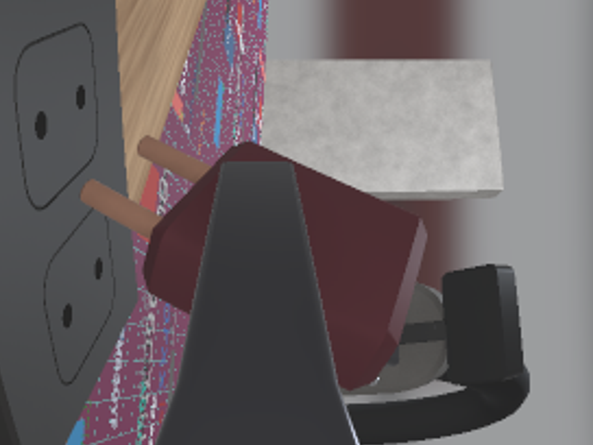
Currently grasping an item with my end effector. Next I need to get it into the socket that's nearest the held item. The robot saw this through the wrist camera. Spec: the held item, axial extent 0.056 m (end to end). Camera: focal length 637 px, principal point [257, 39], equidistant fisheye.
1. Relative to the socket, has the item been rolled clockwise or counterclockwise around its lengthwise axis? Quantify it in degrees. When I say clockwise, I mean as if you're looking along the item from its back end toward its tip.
Counterclockwise, 9°
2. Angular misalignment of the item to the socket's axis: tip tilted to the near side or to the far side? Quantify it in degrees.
Far side, 5°
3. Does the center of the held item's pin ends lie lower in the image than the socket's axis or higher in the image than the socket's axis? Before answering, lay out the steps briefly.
Tip at [115, 165], socket at [62, 110]
Gap along the axis ≈ 10.1 mm
Pushed straight in, it lands at [64, 162]
Its miss has a component of 51.8 px toward the bottom of the picture
Scale that way ≈ 5.4 px/mm
Offset = 51.8 / 5.4 = 9.6 mm
Answer: Lower
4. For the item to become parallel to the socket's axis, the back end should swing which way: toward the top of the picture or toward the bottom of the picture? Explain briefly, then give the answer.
Tip at [115, 165]
50 mm back along its center line: [370, 289]
If it were straight, that would be at [396, 172]
The difference has a component of 114.0 px toward the bottom of the picture
At about 5.77 px/mm, that's 114.0 / 5.77 = 19.8 mm
Its back end leans asin(19.8 / 50) = 23° that way, so its tip points toward the top of the picture
Answer: Up
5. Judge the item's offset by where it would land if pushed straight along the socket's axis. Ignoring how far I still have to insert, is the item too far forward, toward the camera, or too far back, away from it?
It's too far back.
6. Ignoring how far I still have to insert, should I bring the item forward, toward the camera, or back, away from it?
I should bring it forward.
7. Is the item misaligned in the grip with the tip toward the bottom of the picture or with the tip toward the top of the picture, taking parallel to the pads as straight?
Up
